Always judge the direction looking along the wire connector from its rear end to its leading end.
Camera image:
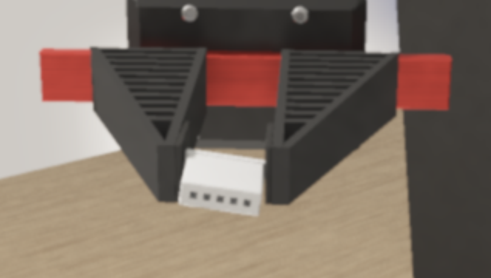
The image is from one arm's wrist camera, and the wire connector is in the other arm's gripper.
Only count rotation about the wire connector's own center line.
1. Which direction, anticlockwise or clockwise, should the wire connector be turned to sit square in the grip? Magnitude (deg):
8° clockwise

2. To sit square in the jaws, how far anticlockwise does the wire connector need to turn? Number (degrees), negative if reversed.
-8
